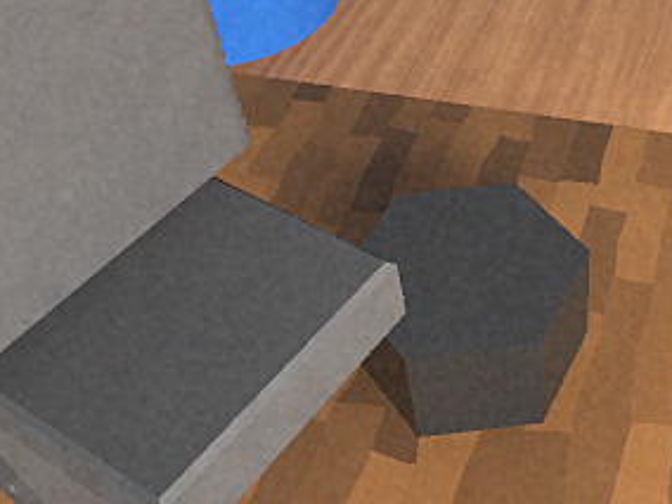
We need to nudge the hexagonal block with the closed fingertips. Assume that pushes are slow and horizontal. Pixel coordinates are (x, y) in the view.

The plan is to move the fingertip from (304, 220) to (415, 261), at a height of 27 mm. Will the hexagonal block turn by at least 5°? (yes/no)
no
